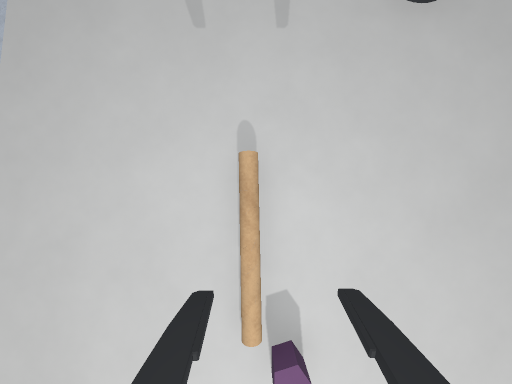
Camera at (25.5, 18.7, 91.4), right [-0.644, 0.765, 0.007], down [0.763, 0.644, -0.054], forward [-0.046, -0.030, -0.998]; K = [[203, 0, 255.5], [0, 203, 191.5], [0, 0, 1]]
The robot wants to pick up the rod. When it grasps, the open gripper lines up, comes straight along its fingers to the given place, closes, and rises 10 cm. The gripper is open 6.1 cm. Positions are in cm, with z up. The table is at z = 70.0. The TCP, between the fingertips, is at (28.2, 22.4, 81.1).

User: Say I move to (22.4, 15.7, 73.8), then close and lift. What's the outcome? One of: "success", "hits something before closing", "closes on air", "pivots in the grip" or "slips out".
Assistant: closes on air

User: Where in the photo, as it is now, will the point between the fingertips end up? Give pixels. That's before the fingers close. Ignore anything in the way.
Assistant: (251, 153)

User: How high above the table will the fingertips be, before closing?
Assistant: 3.8 cm
